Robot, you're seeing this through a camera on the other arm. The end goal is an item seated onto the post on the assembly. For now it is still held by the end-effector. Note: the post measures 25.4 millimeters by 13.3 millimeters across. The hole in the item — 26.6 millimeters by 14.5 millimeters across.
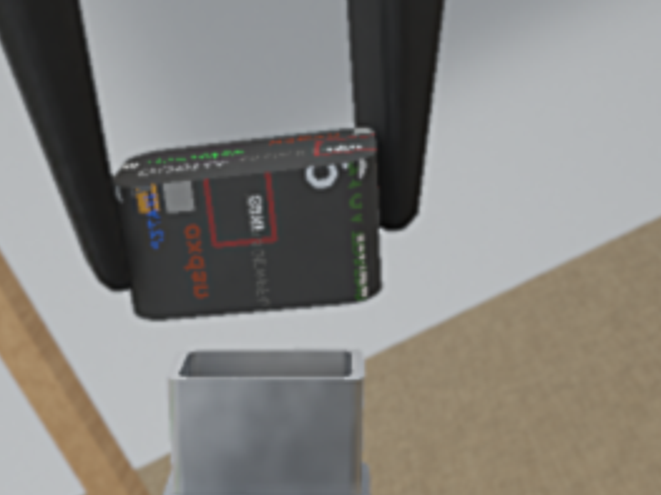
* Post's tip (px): (266, 363)
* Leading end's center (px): (259, 287)
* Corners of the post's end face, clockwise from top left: (178, 348), (363, 348), (365, 379), (163, 379)
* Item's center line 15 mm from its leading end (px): (244, 165)
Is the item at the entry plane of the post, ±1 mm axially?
No
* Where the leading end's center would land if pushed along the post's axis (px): (260, 369)
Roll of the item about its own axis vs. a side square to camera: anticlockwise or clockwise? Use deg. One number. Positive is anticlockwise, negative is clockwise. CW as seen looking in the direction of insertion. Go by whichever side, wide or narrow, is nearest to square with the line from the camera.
-7
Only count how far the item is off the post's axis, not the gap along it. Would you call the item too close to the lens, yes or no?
Yes
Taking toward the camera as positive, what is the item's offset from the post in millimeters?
2.4 mm
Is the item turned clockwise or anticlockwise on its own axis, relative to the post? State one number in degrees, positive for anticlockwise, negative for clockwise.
-1
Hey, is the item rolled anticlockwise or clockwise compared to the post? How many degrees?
Clockwise, 1°
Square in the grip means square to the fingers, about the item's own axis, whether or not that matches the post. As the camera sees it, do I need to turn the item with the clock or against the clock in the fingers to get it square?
against
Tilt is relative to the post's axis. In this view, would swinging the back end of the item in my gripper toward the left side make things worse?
Yes
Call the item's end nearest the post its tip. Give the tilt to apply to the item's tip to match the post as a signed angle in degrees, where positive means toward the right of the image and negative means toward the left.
-6°
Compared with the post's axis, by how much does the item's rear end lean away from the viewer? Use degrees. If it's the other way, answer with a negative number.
-5
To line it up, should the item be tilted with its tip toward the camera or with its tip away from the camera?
Tilt it 5° with its tip toward the camera.
